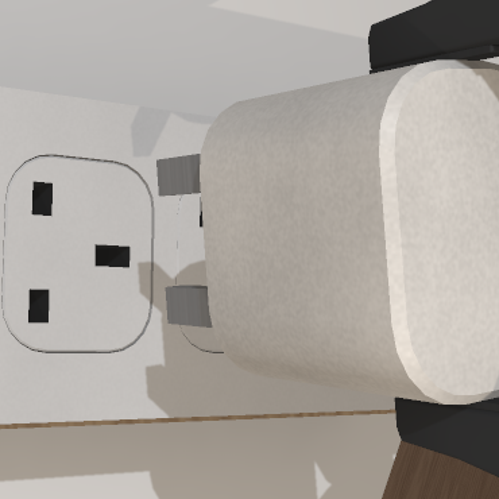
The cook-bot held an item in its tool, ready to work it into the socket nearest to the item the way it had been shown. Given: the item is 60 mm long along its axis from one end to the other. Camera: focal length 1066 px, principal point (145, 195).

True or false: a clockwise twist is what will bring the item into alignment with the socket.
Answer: True
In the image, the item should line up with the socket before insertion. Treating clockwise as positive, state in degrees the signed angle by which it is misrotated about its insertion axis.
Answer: -7°
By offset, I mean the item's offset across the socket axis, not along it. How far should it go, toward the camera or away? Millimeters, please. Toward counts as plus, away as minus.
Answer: +5 mm
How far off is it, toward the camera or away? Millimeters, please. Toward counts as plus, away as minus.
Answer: -5 mm
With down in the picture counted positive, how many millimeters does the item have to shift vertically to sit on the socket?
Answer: 1 mm
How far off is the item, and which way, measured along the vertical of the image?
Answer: 1 mm toward the top
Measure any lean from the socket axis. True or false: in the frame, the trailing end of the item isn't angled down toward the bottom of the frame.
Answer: False
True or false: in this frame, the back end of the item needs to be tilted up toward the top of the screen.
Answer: True
